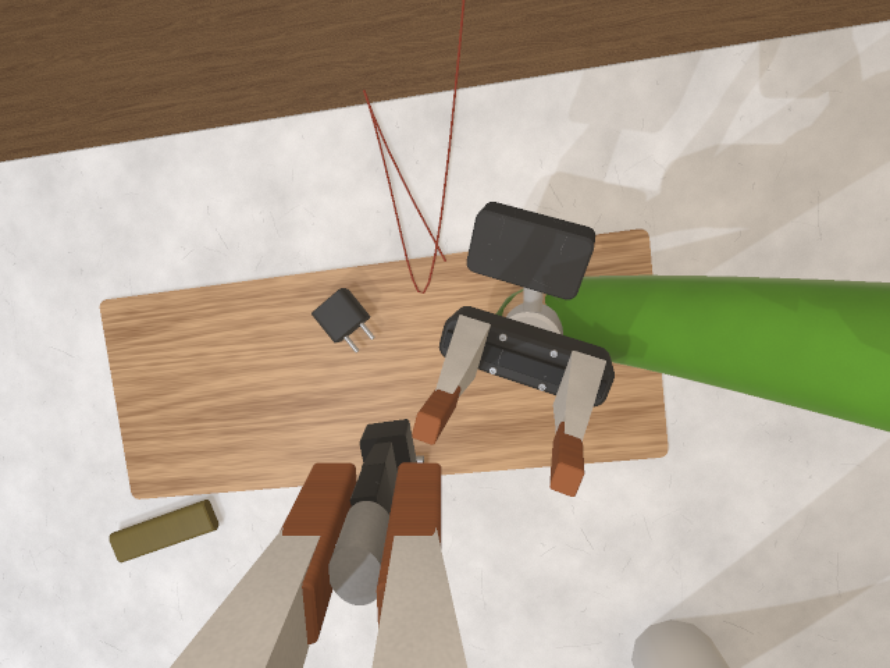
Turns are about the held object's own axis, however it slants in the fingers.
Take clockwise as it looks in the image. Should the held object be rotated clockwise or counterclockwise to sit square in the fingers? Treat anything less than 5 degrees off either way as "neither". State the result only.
Clockwise
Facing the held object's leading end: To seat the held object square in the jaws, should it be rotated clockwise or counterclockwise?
Counterclockwise
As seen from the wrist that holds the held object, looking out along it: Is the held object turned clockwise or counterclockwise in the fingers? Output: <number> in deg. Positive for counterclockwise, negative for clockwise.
+9
